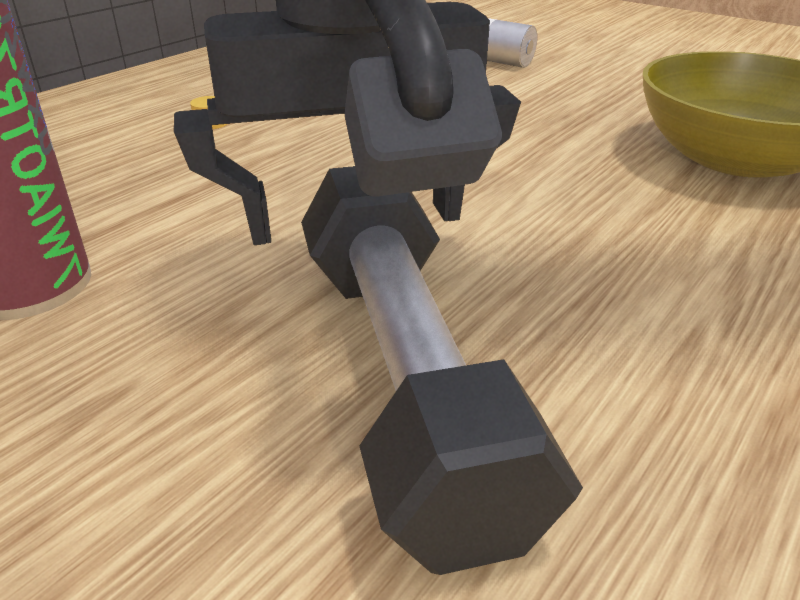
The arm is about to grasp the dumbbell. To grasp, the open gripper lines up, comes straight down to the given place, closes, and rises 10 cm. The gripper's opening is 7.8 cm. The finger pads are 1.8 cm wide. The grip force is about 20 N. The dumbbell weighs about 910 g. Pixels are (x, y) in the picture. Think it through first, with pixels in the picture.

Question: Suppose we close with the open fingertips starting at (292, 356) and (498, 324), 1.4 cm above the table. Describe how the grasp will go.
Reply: Way in: clear.
The fingers overlap it by 2.2 cm from their tips.
Width at the pads: 2.3 cm
Once gripped, the pads press on it head-on.
Weight: about 910 g
Center of mass: (407, 322), 0.3 cm horizontally from the middle of where it's gripped
The pads can hold that.
Answer: It's held firmly, and lifts cleanly.
